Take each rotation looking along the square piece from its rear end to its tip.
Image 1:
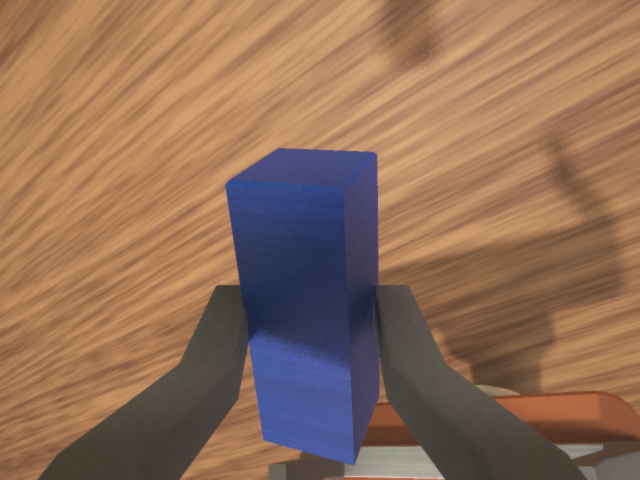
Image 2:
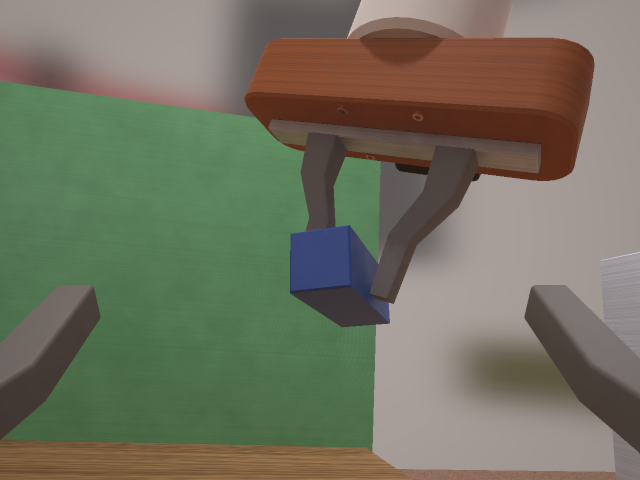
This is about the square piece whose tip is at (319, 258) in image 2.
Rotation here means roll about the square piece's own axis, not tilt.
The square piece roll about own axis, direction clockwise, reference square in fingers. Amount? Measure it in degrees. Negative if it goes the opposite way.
21
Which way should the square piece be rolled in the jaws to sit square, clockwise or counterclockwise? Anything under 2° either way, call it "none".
Counterclockwise
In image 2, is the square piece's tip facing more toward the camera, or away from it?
Toward
